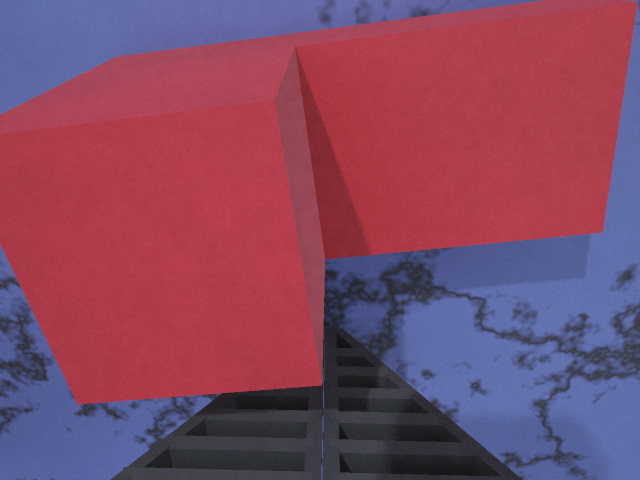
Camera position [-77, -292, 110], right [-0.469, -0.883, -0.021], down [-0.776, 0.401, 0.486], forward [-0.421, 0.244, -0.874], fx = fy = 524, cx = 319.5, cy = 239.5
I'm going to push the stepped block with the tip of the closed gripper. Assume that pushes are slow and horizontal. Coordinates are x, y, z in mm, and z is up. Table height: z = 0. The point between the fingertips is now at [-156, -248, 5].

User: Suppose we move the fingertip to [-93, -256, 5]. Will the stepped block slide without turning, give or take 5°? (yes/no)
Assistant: no

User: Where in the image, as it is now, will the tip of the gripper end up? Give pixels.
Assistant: [216, 124]
